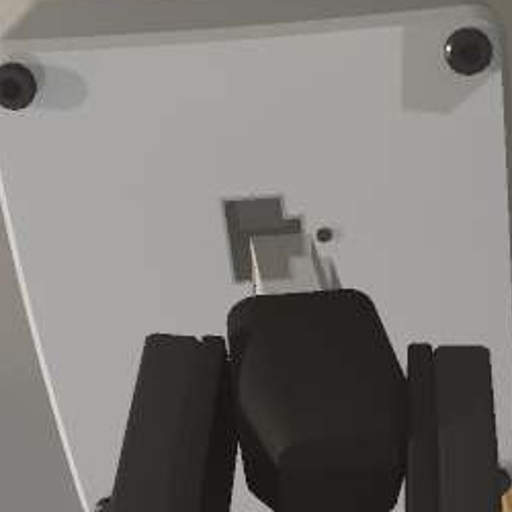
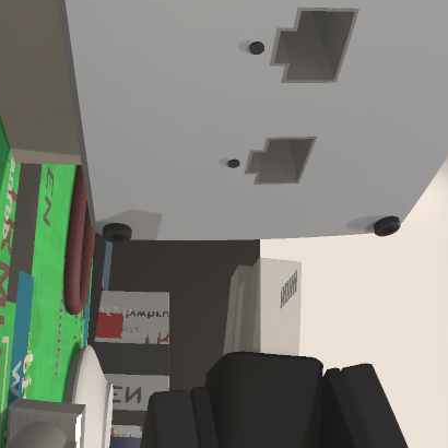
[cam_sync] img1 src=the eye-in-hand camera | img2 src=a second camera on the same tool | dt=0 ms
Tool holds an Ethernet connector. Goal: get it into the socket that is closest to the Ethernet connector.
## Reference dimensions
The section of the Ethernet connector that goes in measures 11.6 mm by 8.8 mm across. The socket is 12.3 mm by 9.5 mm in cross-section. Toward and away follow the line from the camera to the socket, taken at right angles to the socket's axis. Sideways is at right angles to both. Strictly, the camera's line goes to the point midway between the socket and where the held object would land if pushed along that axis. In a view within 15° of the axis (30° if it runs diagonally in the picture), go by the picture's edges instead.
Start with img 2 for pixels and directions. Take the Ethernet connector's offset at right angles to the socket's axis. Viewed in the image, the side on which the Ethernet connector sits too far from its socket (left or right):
Left

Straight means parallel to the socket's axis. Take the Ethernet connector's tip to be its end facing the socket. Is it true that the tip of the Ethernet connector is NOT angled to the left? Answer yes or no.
yes

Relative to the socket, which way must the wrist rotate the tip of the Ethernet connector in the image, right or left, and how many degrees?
Left, 7 degrees

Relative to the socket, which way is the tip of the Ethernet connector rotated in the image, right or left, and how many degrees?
Right, 7 degrees

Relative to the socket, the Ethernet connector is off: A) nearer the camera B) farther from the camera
B

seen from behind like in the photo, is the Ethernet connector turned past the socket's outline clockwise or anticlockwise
clockwise

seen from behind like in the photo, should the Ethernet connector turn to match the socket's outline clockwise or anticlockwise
anticlockwise
